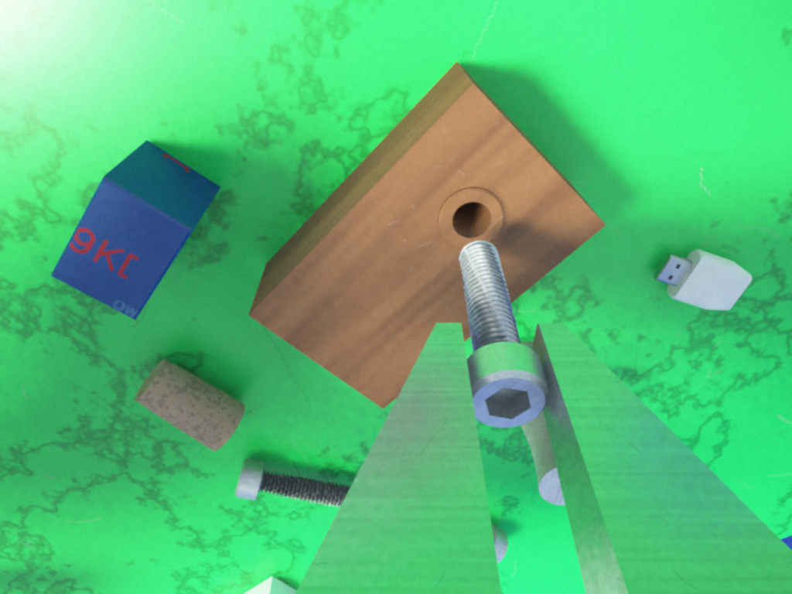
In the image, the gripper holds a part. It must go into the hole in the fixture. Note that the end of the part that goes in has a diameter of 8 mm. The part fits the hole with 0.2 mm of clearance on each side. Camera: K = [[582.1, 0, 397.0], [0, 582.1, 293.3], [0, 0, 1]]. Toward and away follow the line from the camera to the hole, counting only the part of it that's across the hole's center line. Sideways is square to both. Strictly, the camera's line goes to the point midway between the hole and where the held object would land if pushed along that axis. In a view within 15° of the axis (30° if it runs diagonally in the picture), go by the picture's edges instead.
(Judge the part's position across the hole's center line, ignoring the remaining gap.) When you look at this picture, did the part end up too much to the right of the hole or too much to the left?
left

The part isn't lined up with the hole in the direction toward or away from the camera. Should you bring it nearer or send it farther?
Nearer

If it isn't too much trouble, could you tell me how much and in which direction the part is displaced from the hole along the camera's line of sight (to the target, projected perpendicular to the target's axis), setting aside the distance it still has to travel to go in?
3.0 mm away from the camera

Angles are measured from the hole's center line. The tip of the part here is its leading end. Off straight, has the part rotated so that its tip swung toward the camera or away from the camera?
Toward the camera

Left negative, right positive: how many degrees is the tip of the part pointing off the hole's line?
4.3°

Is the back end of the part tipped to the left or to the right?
left

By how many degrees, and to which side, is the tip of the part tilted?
4.3° to the right
